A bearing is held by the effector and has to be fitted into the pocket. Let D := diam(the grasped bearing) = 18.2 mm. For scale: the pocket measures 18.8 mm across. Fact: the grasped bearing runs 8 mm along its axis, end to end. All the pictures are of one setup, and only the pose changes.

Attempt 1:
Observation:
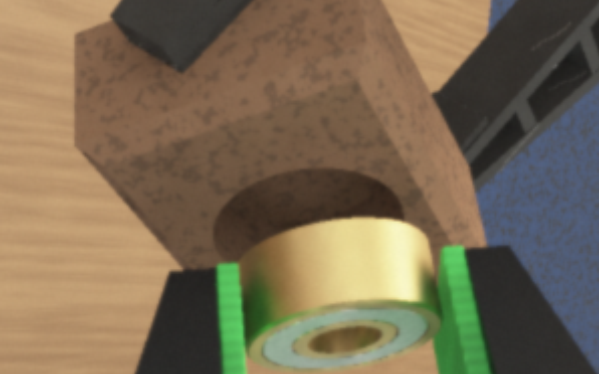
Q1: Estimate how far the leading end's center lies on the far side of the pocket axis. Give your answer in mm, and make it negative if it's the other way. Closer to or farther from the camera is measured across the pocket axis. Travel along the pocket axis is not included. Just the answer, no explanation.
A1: -3.0

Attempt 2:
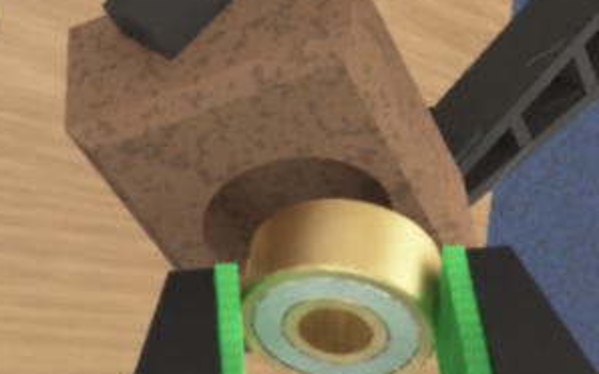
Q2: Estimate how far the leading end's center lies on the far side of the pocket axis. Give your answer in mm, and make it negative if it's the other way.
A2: -1.1

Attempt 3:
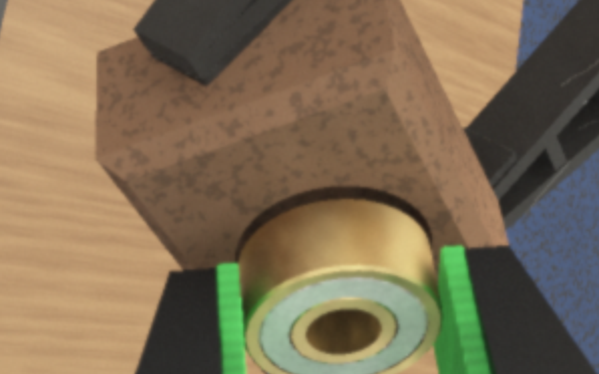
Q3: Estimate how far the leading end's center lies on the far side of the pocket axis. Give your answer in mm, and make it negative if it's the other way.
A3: -0.2

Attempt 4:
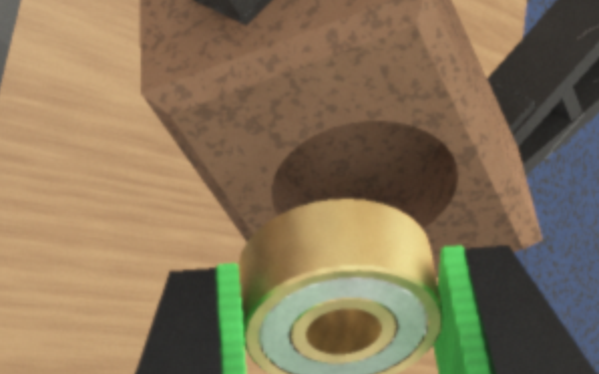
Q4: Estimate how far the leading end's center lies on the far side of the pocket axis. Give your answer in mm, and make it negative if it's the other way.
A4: -1.5
